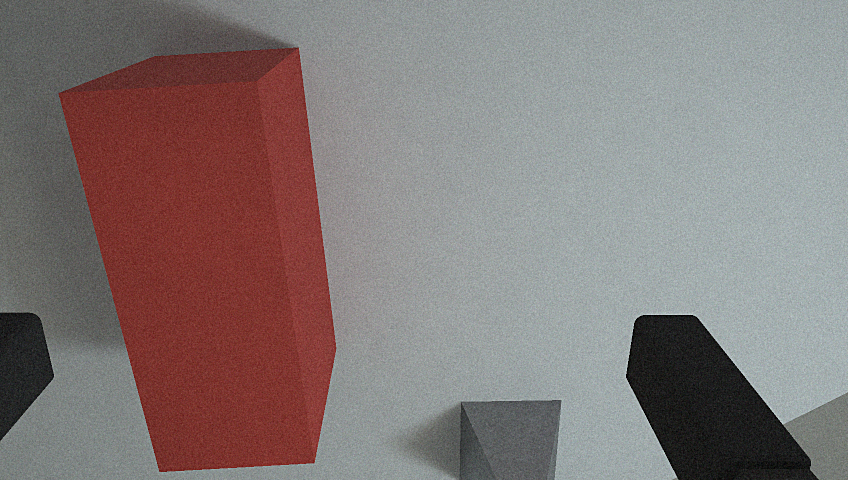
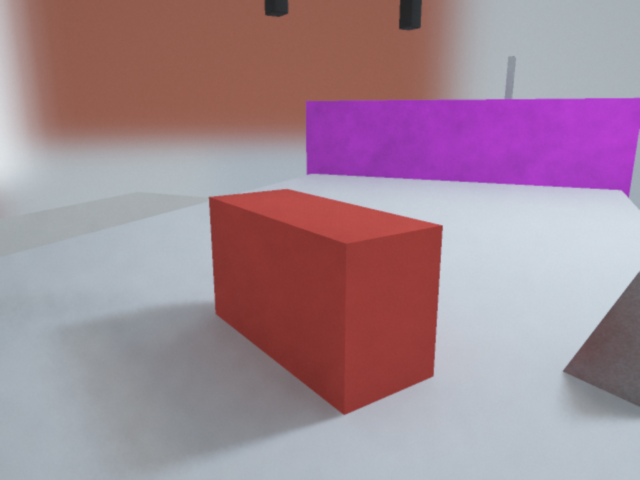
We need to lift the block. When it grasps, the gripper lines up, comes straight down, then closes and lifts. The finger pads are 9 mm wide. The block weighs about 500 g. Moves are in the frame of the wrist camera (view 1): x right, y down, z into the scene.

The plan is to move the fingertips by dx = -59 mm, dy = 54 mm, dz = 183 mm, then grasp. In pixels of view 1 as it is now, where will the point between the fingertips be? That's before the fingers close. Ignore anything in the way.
[254, 405]

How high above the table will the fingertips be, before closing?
29 mm

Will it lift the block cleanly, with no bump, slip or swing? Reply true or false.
false
